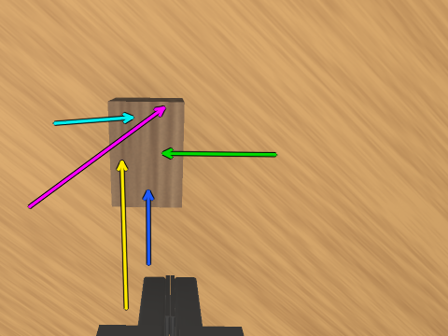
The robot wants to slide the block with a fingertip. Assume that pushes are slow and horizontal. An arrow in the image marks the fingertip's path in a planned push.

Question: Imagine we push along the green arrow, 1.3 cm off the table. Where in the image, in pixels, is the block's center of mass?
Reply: [148, 150]

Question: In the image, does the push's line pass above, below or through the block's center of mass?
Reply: Through it

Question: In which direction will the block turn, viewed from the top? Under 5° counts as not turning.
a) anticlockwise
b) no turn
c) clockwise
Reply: b
